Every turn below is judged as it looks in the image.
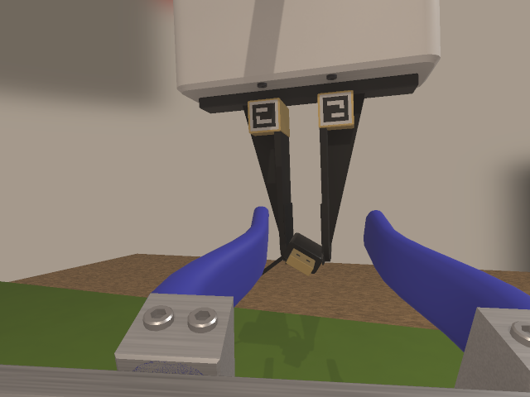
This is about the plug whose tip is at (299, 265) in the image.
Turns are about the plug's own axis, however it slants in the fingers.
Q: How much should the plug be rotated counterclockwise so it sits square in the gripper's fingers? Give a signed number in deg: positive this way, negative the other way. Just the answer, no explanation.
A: 31
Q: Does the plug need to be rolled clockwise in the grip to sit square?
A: no
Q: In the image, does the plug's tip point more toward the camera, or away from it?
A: toward
